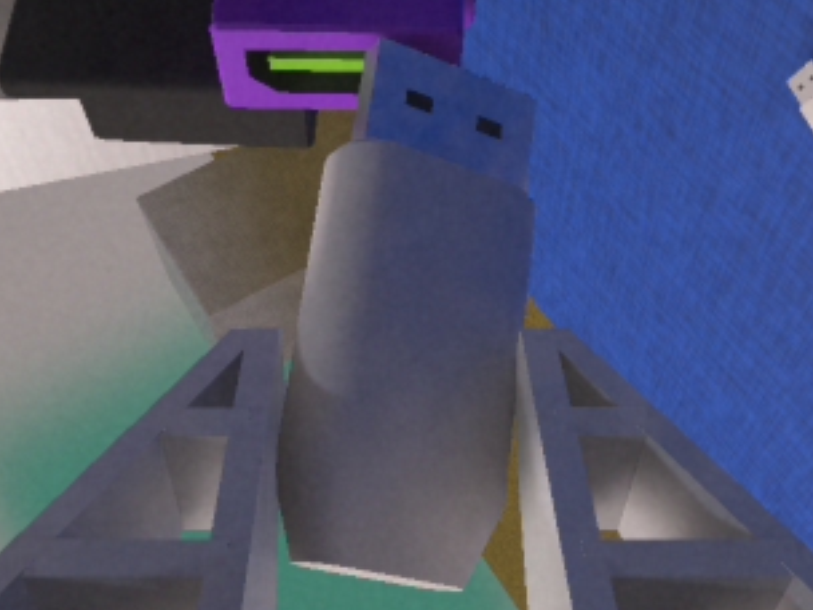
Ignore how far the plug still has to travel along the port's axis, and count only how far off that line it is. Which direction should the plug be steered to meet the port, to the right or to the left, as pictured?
It should be steered to the left.
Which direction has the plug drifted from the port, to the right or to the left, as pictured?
It has drifted to the right.
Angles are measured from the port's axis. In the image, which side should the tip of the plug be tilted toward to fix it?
Left
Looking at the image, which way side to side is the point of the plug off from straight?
Right
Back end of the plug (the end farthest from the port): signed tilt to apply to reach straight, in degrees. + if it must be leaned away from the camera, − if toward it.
-9.3°
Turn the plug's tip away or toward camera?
away
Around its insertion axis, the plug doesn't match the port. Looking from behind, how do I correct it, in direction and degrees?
Counter-clockwise by 26.8°
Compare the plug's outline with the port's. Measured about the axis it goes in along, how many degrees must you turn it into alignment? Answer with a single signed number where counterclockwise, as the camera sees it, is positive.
+26.8 degrees
